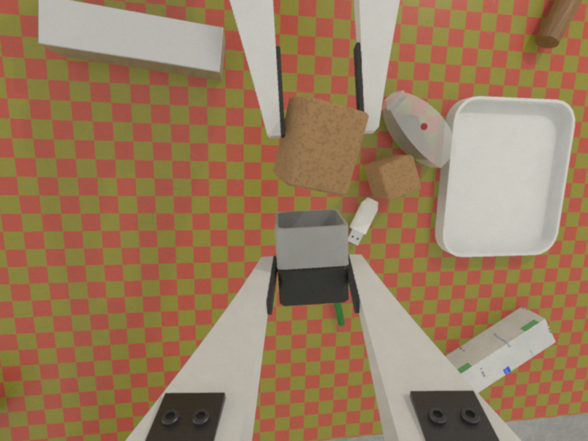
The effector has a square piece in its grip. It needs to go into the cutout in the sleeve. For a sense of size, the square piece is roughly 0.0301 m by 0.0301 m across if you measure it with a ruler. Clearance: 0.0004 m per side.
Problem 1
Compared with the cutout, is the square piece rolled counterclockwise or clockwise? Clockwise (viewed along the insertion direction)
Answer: Counterclockwise

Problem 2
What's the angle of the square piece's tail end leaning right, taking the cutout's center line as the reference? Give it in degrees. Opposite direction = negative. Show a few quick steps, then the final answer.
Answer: Leading end at (307, 184)
30 mm back along its center line: (324, 120)
If it were straight, that would be at (305, 118)
The difference has a component of 18.7 px right
At about 2.22 px/mm, that's 18.7 / 2.22 = 8.4 mm
Its tail end leans asin(8.4 / 30) = 16° that way, so its leading end points left
Final answer: 16

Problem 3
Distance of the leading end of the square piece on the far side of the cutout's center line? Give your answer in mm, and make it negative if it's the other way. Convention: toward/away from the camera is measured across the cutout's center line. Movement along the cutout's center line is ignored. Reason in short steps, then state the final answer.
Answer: Leading end at (307, 184), cutout at (308, 218)
Gap along the axis ≈ 17.5 mm
Pushed straight in, it lands at (309, 219)
Its miss has a component of 1.6 px toward the camera
Scale that way ≈ 0.53 px/mm
Offset = 1.6 / 0.53 = 3.0 mm
Final answer: -3.0

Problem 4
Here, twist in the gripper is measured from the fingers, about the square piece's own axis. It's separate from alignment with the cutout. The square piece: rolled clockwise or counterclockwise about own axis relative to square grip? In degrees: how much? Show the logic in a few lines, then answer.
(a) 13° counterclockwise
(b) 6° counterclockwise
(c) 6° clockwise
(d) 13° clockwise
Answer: Across its leading end, its midline runs from (280, 178) to (334, 189)
Square in the fingers, that would run from (279, 177) to (336, 190)
So it's rolled about 13° counterclockwise
Final answer: a
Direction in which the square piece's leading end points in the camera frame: [-0.23, 0.94, 0.25]
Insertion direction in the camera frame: [0.05, 0.96, 0.26]
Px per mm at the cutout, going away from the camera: 0.5
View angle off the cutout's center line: 75°
